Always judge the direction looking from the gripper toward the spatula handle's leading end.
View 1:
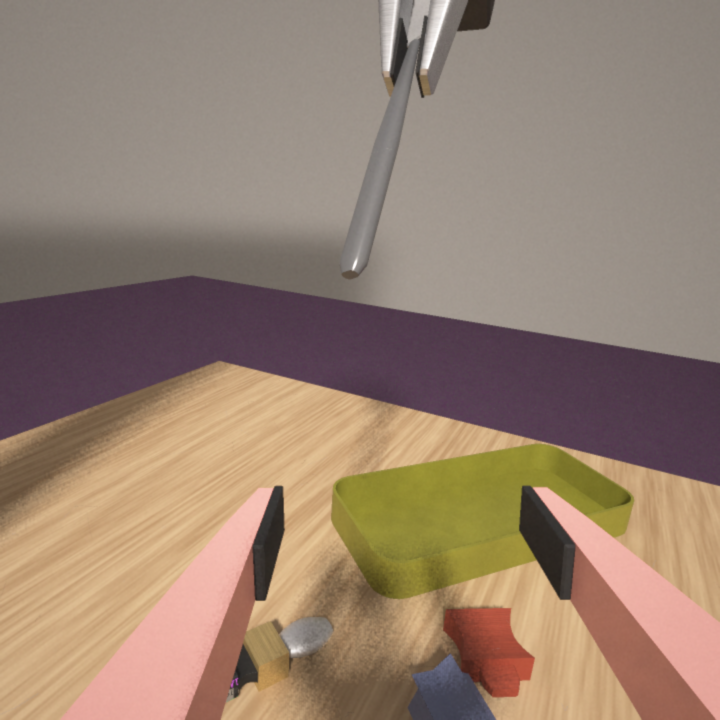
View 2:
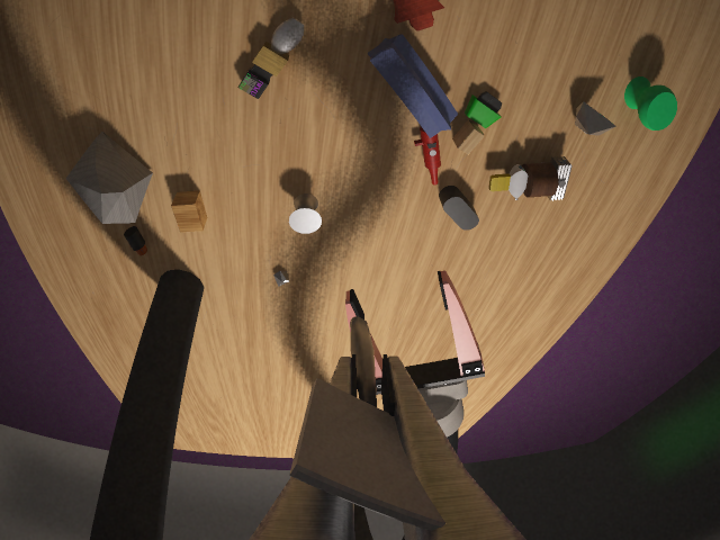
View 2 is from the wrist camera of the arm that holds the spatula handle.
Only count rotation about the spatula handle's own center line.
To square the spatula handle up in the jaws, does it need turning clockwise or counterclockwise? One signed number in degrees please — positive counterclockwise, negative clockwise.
+29
